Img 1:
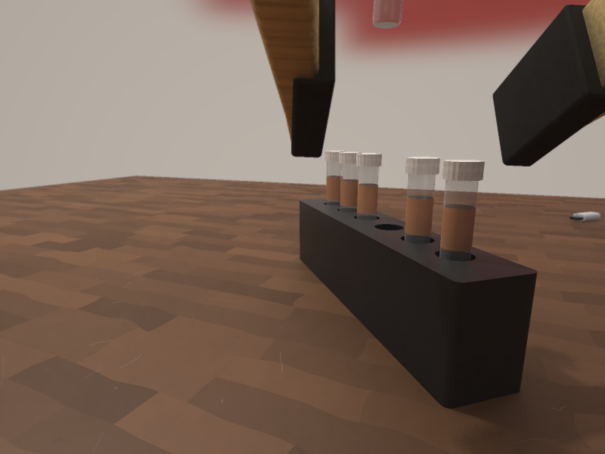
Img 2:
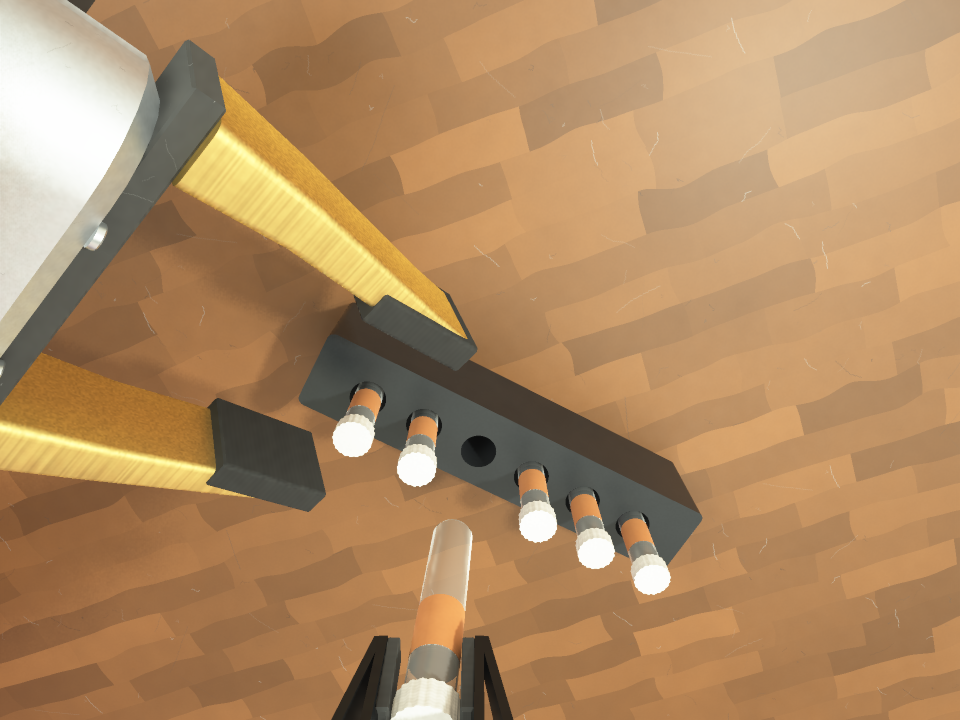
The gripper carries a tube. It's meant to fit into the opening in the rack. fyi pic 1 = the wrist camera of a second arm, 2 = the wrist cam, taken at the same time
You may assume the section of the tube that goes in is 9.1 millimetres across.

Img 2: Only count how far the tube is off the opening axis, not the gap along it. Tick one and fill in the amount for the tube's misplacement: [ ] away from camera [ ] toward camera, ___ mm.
Toward camera, 17.3 mm

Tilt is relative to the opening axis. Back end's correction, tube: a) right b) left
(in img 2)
a

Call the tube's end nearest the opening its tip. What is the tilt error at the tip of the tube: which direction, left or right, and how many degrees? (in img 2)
Right, 3°
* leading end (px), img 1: (386, 25)
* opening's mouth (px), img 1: (388, 227)
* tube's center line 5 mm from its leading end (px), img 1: (387, 8)
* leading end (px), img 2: (452, 534)
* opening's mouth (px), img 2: (478, 451)
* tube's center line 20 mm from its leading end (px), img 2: (444, 592)
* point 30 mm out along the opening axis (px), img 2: (478, 499)
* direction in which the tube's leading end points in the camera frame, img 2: [0.05, -0.35, 0.94]
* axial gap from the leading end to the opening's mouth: 72.9 mm
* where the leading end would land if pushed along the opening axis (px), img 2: (460, 404)
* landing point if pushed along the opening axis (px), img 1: (377, 237)
